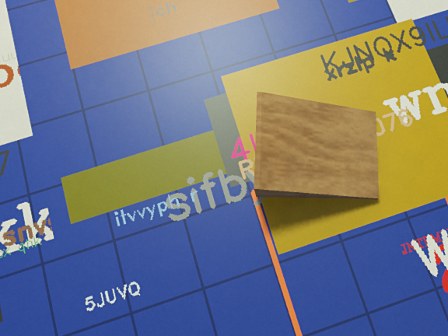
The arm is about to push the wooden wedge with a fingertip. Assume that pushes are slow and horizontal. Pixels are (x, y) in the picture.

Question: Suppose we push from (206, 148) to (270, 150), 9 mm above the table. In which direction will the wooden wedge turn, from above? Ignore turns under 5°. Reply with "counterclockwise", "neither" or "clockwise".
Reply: neither
